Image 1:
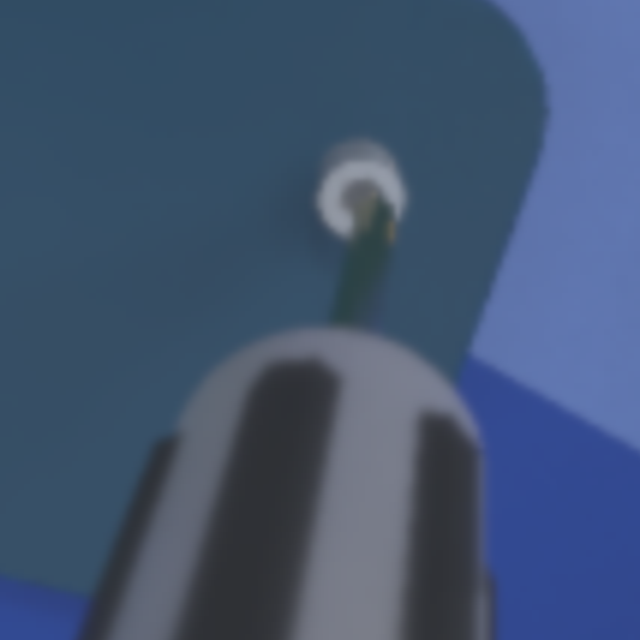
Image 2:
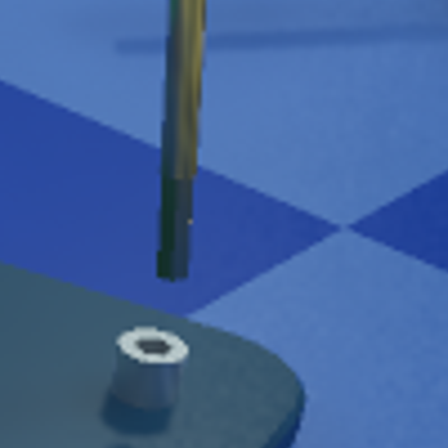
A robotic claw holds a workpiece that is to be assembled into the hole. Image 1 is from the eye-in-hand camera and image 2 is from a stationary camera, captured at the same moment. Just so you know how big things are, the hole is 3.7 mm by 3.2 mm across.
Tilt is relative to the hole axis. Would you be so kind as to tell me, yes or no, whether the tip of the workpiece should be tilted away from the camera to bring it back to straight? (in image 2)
Yes

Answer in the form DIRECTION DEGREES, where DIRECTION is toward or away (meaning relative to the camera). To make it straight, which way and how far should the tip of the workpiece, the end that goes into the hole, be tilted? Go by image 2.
away 4

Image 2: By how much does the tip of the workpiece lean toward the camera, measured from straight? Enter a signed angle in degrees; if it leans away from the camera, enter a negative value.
4°

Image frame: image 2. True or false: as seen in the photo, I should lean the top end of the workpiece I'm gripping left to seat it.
False

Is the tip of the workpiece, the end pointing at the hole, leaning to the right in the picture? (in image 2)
Yes

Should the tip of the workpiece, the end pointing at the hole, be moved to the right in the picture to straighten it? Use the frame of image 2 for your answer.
No

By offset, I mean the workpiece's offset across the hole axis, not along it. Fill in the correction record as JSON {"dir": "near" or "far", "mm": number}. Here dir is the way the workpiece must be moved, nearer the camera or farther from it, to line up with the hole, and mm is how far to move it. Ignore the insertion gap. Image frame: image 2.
{"dir": "near", "mm": 1.2}

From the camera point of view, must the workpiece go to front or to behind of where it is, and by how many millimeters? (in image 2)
To front, 1.2 mm

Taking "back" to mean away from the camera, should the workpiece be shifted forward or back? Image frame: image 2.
forward
